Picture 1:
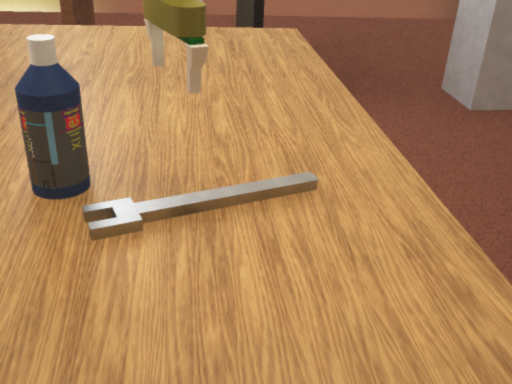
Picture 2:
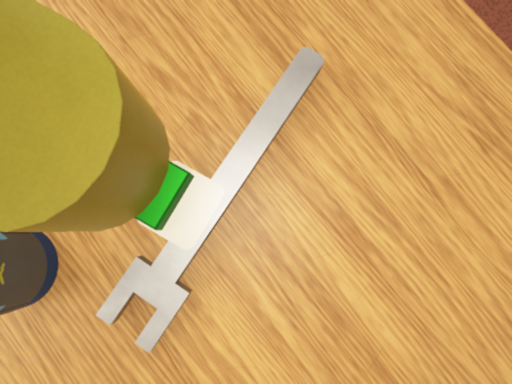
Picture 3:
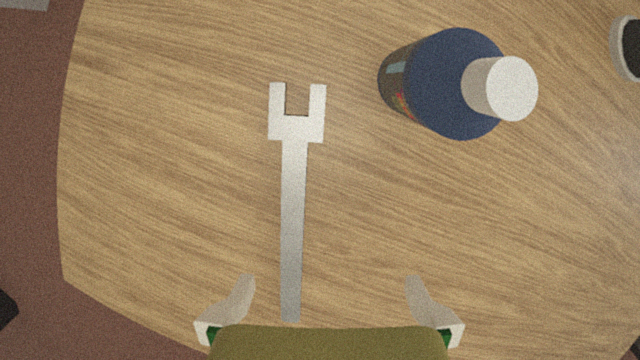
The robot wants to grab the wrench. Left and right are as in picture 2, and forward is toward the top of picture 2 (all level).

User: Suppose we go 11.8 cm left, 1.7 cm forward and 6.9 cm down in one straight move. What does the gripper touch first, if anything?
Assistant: Nothing
